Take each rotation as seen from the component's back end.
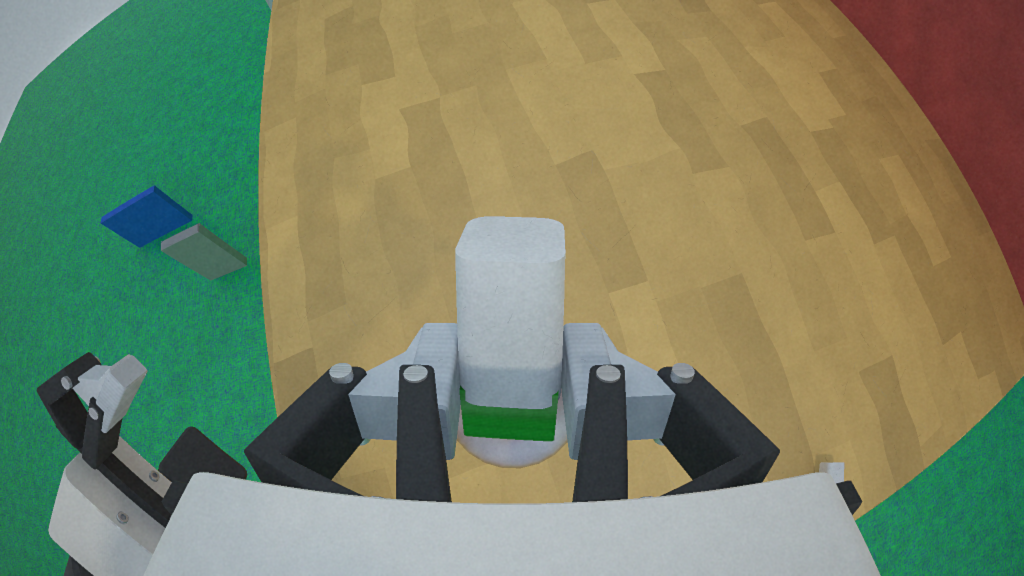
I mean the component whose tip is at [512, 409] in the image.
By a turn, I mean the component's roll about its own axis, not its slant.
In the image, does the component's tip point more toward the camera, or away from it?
away
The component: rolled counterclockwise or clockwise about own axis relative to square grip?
clockwise
